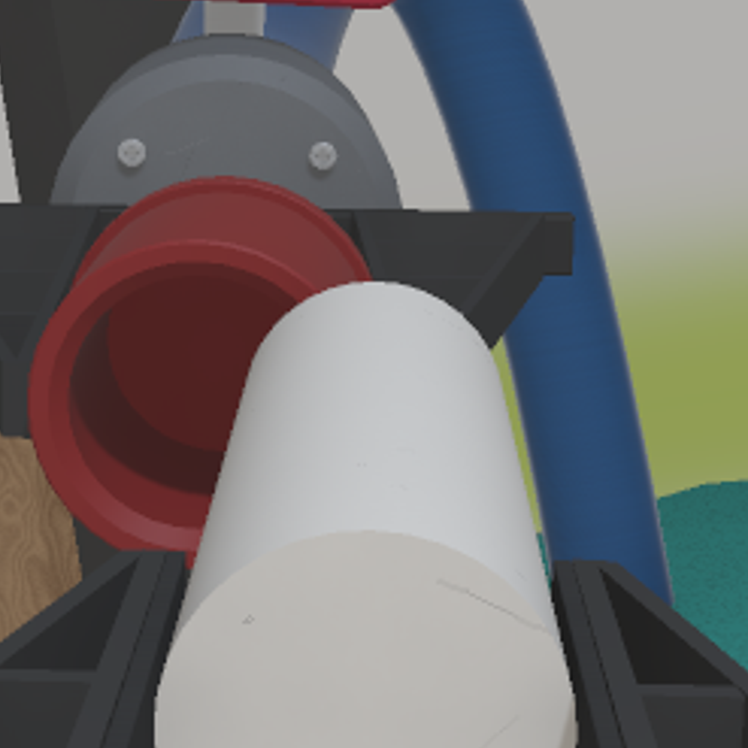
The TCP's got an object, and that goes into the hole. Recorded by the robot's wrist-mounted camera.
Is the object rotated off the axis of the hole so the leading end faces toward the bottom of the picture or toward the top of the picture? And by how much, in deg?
0 deg

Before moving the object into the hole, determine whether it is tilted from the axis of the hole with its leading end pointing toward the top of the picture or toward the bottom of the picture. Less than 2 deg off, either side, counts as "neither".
neither

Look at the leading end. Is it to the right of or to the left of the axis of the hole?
Right
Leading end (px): (373, 409)
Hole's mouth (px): (197, 408)
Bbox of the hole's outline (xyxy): [66, 279, 327, 533]
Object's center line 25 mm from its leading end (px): (372, 471)
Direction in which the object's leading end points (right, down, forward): [-0.01, -0.18, 0.98]
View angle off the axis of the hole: 16 deg
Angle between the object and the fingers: 0 deg
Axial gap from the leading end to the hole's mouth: 3.1 mm
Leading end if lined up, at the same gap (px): (194, 414)
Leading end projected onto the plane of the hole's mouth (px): (374, 402)
